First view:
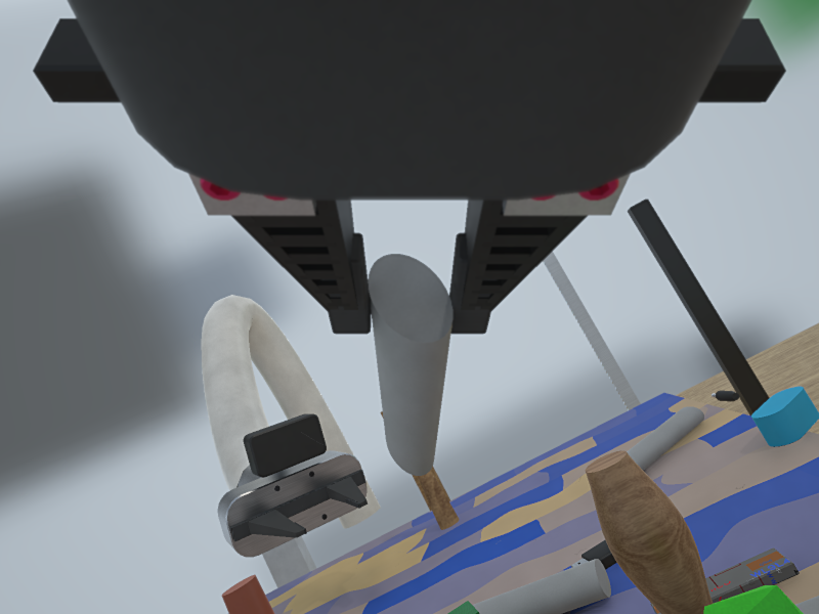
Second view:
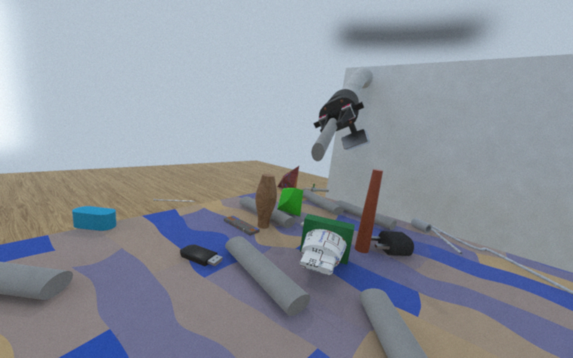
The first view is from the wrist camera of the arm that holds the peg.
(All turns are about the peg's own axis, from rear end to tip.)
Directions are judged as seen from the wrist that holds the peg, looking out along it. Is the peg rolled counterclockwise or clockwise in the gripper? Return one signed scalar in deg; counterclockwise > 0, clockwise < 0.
30
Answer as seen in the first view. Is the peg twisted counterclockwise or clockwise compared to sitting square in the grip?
counterclockwise
